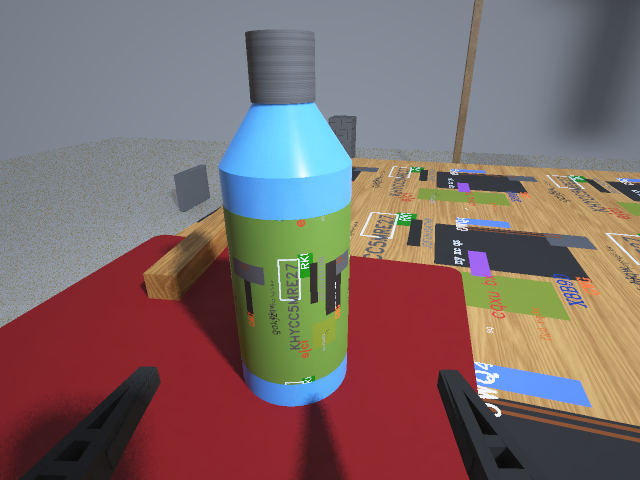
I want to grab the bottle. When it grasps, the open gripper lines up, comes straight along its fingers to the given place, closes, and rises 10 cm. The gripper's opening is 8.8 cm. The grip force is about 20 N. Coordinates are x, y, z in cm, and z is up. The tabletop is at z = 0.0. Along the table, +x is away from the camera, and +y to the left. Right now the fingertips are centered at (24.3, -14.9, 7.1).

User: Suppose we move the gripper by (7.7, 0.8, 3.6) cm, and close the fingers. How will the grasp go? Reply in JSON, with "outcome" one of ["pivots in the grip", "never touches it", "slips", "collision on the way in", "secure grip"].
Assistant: {"outcome": "secure grip"}

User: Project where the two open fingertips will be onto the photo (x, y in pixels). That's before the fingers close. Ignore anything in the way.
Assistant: (191, 194) and (381, 193)

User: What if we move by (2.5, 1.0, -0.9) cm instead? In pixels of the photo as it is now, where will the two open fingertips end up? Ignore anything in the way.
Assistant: (162, 345) and (389, 347)

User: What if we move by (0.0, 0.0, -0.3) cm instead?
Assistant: (161, 382) and (436, 385)

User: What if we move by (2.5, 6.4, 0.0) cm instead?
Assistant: (15, 327) and (246, 328)

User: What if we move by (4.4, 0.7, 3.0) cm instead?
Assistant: (172, 232) and (397, 232)

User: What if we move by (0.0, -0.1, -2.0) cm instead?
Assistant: (173, 418) and (434, 422)

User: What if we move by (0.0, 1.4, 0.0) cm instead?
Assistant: (114, 374) and (392, 377)

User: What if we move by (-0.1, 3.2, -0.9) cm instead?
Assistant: (65, 396) and (335, 400)
